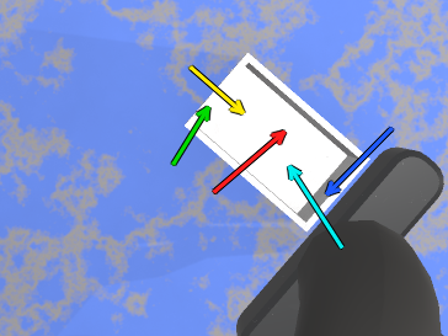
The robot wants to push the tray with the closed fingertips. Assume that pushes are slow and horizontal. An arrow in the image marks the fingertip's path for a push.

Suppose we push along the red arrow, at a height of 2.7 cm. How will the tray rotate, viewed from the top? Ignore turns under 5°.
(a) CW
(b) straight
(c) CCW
b
